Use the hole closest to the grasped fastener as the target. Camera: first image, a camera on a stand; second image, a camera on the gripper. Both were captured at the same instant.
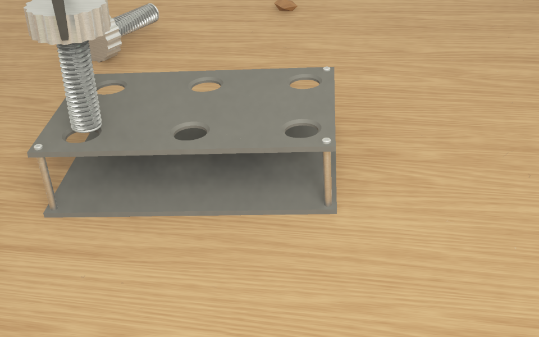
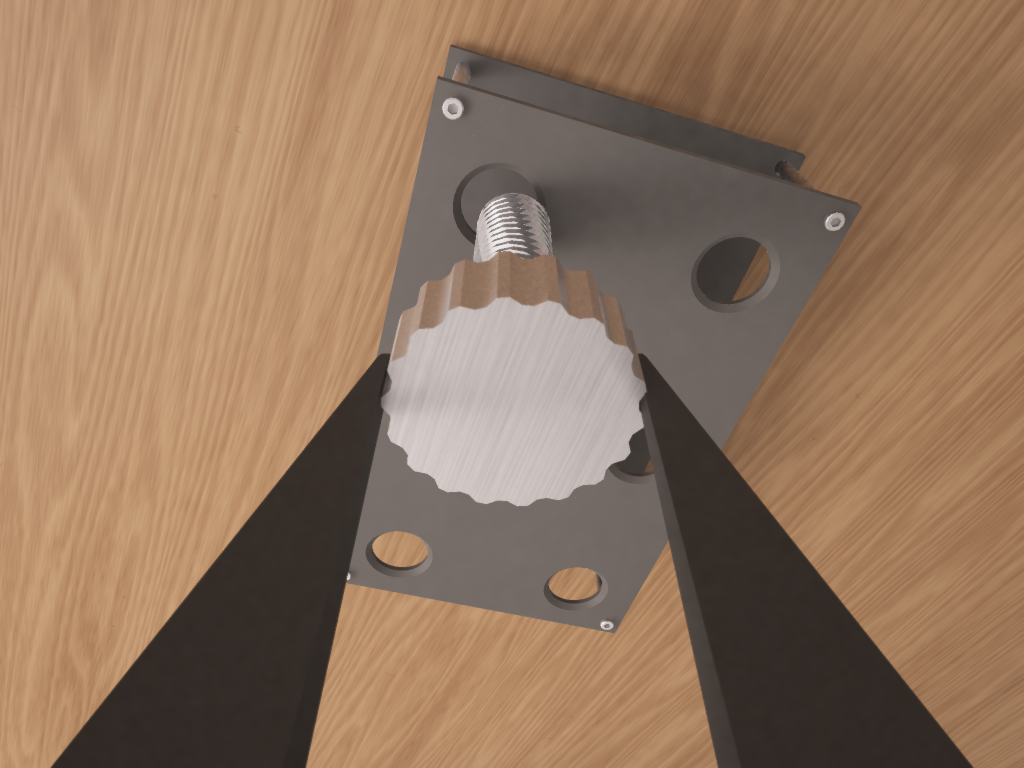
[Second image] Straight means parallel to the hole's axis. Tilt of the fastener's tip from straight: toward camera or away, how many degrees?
Toward, 2°

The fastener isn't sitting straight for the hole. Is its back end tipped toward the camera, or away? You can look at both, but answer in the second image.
Away

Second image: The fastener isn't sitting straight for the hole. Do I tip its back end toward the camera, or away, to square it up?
Toward

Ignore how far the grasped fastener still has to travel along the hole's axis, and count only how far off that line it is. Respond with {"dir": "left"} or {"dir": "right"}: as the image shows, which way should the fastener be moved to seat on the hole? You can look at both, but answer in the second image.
{"dir": "left"}

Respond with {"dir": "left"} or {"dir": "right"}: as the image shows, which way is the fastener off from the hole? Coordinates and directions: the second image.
{"dir": "right"}

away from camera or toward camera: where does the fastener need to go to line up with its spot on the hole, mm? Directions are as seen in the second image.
toward camera, 3.6 mm

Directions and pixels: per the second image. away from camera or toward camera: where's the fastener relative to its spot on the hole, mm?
away from camera, 3.6 mm

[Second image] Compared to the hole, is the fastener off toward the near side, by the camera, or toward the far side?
Toward the far side, 3.6 mm.
